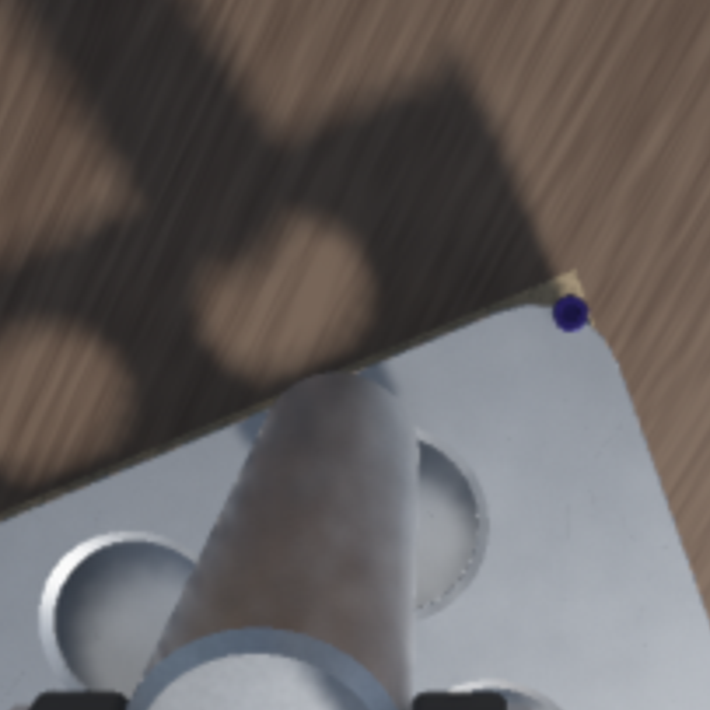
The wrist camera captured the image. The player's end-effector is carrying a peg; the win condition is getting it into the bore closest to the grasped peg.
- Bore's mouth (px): [389, 526]
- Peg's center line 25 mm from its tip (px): [331, 486]

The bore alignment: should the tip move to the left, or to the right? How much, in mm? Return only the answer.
9.3 mm right

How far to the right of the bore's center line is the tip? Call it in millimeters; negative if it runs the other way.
-9.3
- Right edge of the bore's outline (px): [479, 526]
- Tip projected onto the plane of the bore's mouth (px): [340, 449]

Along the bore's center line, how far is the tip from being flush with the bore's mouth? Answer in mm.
Unclear when looking along the axis: roughly 0 to 23 mm. A look from the side would settle it.

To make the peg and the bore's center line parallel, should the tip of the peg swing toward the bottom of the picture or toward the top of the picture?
Down

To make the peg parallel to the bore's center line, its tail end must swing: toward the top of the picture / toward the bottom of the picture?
Up
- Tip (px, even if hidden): [339, 450]

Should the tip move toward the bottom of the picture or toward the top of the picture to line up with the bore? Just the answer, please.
Down
